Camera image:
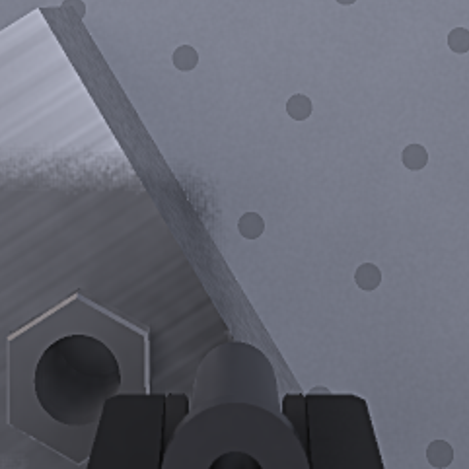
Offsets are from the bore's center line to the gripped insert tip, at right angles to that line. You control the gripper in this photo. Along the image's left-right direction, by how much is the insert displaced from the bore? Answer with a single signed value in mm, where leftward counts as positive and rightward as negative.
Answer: -16 mm
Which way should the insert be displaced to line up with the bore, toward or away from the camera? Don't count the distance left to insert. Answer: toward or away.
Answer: away
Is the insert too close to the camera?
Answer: Yes.
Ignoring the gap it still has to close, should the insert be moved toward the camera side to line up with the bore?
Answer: No
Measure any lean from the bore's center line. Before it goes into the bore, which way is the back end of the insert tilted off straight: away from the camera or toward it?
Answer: The back end is tilted 7° toward the camera.
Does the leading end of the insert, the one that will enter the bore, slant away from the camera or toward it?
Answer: away
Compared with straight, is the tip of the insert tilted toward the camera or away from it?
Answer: The tip is tilted 7° away from the camera.
